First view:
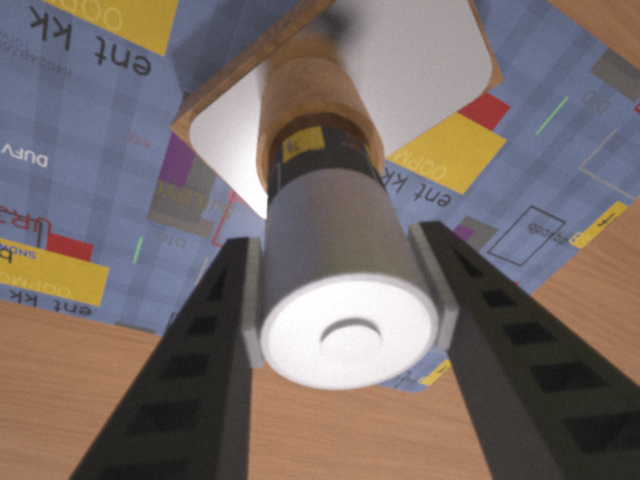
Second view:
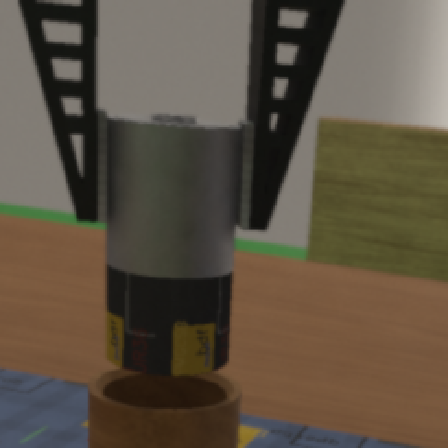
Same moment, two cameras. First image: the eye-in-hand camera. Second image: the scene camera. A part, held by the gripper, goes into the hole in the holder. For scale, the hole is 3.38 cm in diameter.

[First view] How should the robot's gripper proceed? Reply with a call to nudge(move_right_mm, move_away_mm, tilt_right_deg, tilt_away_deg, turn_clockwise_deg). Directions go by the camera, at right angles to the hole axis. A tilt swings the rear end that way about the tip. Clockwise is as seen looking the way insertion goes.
nudge(0.3, 0.1, 0, 0, 0)
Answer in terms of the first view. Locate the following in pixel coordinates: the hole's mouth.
[320, 166]
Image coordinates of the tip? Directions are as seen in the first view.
[321, 178]
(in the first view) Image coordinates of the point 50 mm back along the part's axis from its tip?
[342, 297]
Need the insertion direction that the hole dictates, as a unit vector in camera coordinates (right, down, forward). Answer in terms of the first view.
[-0.08, -0.61, 0.79]
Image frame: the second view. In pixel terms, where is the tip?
[167, 357]
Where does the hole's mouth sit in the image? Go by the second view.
[165, 385]
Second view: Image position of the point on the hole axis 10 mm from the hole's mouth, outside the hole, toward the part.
[166, 350]
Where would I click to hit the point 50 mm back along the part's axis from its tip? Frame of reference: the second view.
[173, 166]
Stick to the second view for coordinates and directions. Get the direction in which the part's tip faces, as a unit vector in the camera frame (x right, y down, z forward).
[-0.08, 0.92, 0.38]
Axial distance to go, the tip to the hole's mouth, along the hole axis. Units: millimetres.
8.0 mm
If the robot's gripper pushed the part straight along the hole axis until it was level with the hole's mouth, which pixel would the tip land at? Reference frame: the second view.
[166, 385]
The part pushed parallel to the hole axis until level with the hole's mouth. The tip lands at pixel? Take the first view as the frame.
[319, 166]
